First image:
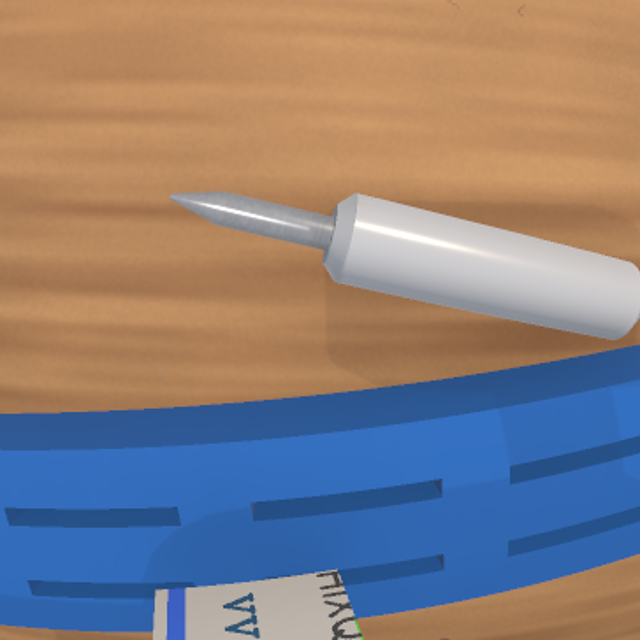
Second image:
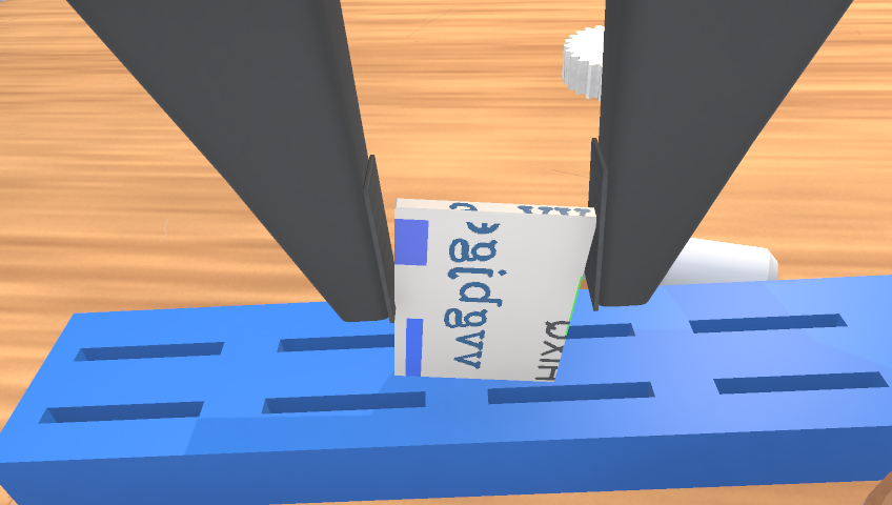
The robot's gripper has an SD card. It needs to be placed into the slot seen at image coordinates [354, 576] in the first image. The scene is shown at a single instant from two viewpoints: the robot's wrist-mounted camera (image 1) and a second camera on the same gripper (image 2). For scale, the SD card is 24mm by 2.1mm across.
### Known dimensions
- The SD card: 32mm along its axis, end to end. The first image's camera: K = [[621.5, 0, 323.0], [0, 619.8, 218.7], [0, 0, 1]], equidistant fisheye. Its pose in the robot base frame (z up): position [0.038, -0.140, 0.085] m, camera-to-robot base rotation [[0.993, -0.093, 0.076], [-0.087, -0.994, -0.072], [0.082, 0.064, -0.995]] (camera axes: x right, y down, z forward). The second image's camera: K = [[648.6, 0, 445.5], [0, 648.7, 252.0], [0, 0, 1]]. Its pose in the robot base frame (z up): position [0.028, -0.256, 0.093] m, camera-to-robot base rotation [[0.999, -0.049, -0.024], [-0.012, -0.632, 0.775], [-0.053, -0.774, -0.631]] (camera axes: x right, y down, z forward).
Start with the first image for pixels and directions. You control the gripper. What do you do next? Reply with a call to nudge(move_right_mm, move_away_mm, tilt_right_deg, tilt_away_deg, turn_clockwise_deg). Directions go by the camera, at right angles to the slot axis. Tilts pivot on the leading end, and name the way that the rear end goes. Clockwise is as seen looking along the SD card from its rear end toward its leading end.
nudge(14.4, 1.7, -6, -3, -1)
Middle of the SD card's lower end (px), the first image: (247, 586)
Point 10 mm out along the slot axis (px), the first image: (365, 621)
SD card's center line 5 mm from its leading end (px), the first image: (251, 610)
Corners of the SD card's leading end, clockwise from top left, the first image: (155, 589), (337, 568), (337, 579), (158, 600)
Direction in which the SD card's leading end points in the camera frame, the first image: [-0.19, -0.10, 0.98]
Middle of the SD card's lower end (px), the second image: (474, 373)
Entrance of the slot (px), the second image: (570, 392)
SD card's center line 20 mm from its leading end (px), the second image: (486, 279)
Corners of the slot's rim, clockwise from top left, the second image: (487, 388), (650, 381), (655, 397), (488, 404)
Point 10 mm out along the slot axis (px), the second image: (574, 347)
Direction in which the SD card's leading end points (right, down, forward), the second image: [-0.05, 0.74, 0.67]
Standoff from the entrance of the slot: 2.8 mm
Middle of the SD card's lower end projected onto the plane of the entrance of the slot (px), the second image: (474, 385)
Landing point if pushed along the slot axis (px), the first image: (248, 574)
